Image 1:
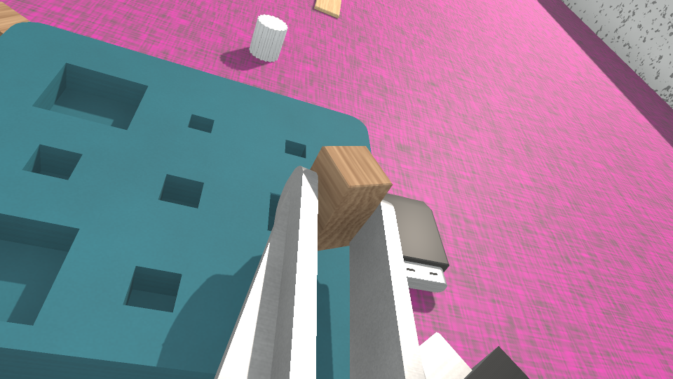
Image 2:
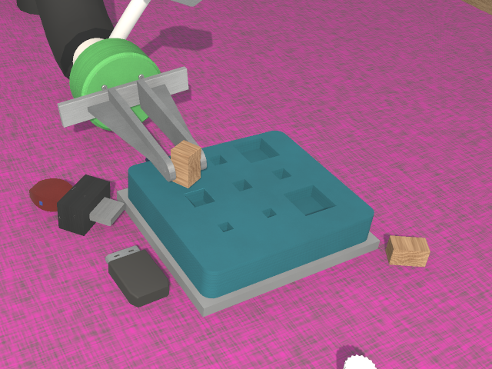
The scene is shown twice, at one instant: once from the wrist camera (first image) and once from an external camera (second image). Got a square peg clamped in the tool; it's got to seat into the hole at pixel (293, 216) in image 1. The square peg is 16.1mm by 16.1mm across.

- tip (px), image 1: (318, 229)
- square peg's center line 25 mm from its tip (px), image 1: (352, 174)
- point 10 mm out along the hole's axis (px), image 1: (302, 196)
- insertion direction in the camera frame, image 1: [-0.36, 0.70, 0.62]
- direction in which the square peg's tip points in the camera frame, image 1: [-0.40, 0.68, 0.61]
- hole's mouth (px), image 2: (199, 197)
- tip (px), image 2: (185, 179)
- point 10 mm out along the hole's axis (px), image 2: (200, 186)
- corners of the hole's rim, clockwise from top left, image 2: (183, 194), (204, 188), (215, 201), (195, 207)
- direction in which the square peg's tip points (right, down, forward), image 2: [-0.06, 0.79, 0.61]
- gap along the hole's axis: 10 mm
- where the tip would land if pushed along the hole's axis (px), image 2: (185, 189)
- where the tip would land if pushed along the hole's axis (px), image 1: (309, 248)

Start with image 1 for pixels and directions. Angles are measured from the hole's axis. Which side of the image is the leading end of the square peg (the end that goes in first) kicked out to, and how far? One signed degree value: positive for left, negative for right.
2.8°

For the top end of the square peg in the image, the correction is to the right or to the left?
left

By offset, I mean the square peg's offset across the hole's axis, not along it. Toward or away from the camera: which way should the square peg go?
Away from the camera

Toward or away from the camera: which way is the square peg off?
Toward the camera

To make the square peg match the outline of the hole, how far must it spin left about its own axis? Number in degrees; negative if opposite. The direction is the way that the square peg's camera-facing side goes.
26.0

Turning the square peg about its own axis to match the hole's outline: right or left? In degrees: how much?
left, 26.0 degrees

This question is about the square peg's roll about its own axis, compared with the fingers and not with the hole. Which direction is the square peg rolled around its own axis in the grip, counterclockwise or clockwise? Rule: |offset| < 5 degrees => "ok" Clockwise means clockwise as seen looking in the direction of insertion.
counterclockwise

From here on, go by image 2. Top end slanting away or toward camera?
toward

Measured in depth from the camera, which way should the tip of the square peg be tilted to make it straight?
Toward the camera
